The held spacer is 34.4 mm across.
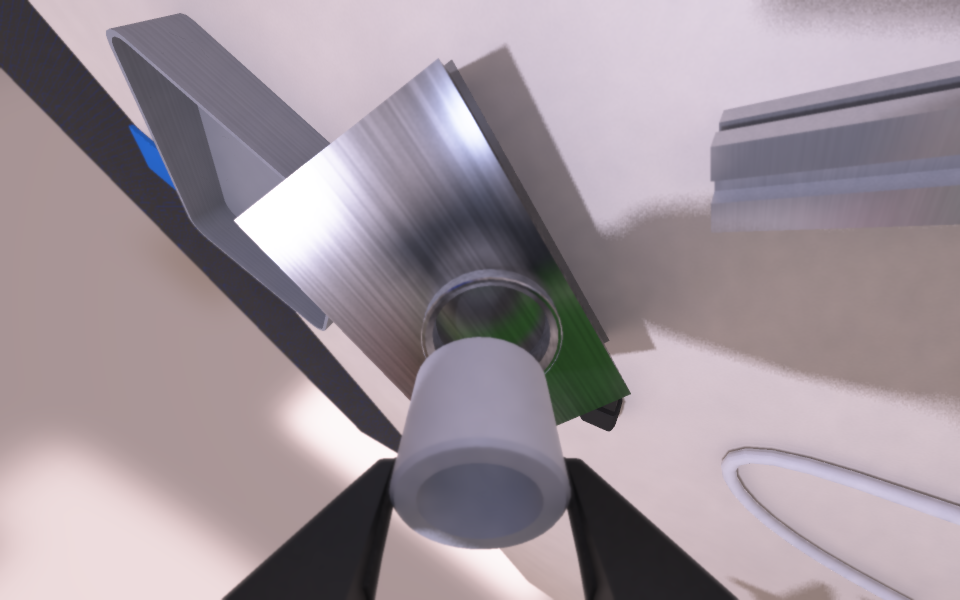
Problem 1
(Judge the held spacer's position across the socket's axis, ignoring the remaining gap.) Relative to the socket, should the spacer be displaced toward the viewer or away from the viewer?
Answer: Toward the viewer

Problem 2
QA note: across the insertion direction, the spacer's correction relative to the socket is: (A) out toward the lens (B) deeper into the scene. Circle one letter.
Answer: A

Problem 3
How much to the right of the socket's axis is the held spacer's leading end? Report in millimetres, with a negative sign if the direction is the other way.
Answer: -3.4

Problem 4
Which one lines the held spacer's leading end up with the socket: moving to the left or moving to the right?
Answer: Right

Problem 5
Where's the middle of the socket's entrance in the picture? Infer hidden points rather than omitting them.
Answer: [491, 342]

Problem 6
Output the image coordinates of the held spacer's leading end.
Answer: [480, 390]

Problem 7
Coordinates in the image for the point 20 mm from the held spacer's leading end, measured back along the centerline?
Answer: [480, 457]

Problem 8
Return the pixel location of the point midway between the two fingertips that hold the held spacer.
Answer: [479, 464]

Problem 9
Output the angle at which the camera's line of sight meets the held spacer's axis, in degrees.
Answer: 43.5°

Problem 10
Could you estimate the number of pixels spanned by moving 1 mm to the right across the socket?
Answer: 3.3

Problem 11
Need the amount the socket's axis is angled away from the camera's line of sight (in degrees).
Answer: 35.0°

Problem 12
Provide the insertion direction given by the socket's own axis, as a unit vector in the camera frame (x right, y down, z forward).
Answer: [0.00, -0.47, 0.88]

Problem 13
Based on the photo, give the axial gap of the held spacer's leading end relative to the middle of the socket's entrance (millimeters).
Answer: 17.5 mm

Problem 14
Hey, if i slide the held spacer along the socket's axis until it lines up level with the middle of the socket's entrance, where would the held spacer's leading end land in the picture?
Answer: [480, 351]

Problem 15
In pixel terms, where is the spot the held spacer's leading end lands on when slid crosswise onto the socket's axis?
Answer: [493, 381]
